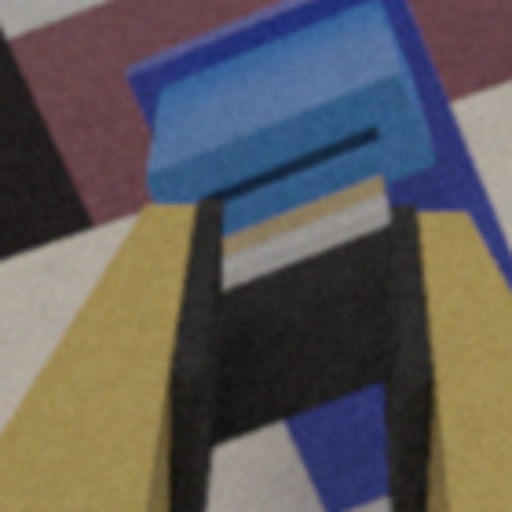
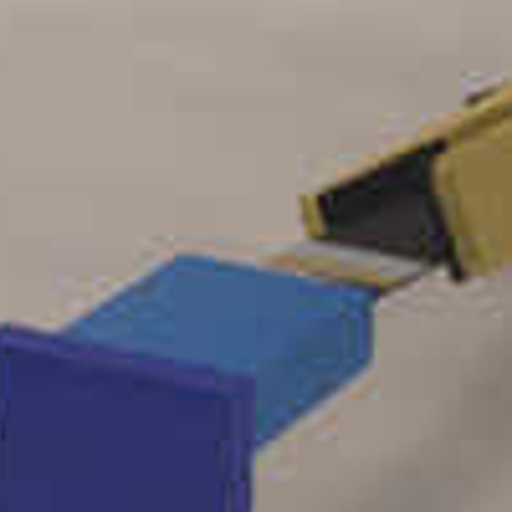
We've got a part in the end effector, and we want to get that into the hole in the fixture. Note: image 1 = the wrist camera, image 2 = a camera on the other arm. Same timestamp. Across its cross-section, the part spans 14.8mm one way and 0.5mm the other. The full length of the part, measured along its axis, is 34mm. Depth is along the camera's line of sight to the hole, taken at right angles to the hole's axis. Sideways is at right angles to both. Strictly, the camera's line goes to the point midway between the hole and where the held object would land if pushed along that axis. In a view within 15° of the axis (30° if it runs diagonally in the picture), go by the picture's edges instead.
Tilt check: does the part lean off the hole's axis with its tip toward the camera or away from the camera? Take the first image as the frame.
Toward
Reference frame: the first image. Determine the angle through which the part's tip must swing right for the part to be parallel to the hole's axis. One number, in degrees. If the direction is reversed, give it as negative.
0
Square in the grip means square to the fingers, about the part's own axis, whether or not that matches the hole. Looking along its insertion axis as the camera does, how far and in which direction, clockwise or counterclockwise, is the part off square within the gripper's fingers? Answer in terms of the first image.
It's 24° counterclockwise off square in the fingers.
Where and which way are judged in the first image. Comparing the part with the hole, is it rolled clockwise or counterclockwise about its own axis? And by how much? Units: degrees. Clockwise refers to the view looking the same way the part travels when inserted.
0°
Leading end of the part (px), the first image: [294, 212]
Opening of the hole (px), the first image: [290, 170]
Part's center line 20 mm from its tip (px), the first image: [300, 318]
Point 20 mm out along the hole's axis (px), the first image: [295, 243]
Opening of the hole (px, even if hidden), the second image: [274, 309]
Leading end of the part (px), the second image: [324, 275]
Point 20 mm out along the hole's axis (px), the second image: [358, 249]
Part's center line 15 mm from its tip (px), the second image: [387, 243]
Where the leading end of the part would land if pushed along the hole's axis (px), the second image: [274, 310]
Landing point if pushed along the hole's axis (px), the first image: [291, 172]
